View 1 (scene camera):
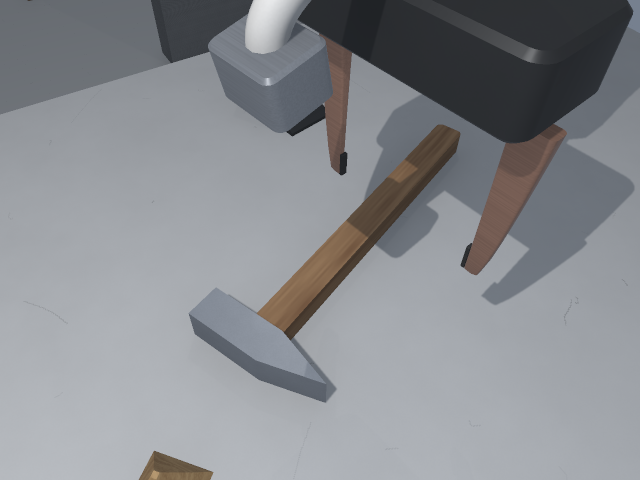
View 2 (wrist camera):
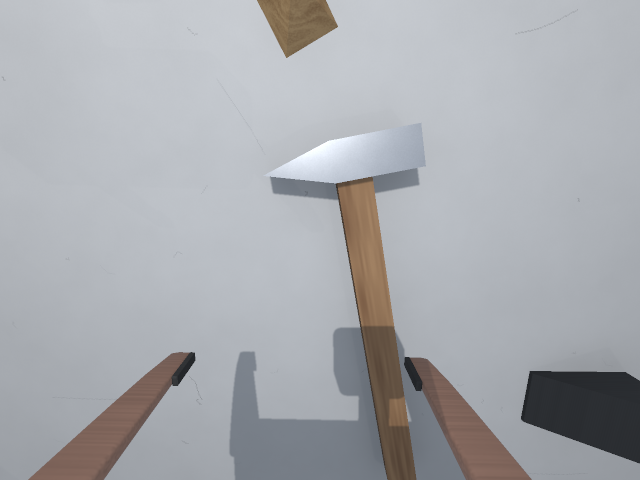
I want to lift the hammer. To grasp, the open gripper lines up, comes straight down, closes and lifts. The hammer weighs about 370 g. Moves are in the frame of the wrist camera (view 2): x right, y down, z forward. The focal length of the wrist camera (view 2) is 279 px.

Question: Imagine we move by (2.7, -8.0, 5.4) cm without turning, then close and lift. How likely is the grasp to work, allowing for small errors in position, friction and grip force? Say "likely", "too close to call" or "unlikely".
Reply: likely

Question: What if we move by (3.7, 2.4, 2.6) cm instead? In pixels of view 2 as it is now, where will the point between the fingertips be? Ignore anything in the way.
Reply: (377, 384)

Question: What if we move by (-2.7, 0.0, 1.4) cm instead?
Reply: (244, 345)

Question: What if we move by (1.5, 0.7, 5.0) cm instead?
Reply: (331, 334)

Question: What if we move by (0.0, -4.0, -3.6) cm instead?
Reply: (291, 274)

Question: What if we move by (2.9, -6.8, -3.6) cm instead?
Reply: (393, 174)

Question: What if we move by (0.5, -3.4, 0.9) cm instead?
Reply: (312, 274)

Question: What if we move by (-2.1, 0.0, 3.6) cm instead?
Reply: (266, 330)
